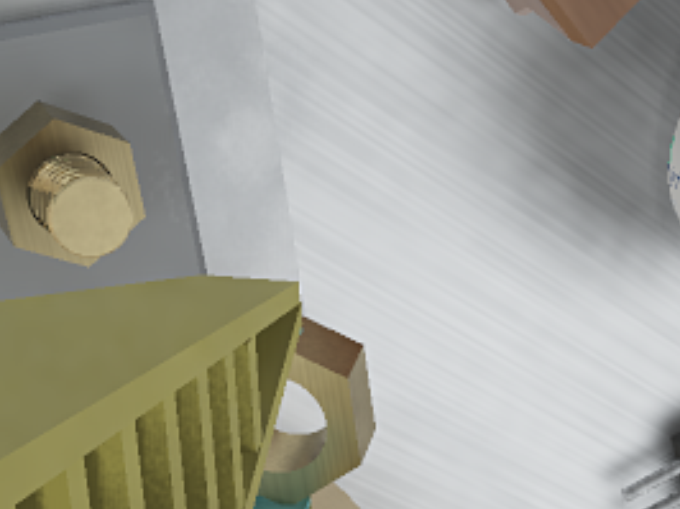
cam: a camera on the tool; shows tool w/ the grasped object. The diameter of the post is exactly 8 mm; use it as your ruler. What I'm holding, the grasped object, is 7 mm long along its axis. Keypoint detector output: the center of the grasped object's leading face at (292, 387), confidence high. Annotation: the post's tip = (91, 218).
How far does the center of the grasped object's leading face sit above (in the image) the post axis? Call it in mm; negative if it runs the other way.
-5.0
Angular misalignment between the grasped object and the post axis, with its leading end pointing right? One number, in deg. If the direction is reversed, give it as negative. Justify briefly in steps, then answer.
Leading end at (292, 387)
10 mm back along its center line: (263, 443)
If it were straight, that would be at (338, 437)
The difference has a component of 69.4 px left
At about 12.79 px/mm, that's 69.4 / 12.79 = 5.4 mm
Its tail end leans asin(5.4 / 10) = 33° that way, so its leading end points right
Answer: 33
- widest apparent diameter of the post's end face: 84 px
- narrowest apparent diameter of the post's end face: 80 px
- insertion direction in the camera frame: [-0.49, -0.47, 0.73]
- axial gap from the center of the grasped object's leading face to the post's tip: 32.9 mm
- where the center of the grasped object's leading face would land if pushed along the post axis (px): (172, 255)
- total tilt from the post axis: 33 deg
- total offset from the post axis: 8.5 mm
